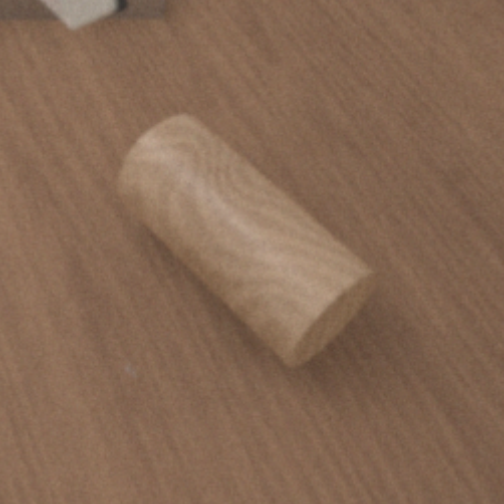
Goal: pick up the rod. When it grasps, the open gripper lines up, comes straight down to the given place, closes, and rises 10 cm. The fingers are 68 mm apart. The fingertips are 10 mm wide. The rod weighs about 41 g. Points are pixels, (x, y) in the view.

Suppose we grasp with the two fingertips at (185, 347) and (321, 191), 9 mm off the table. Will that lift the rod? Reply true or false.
true
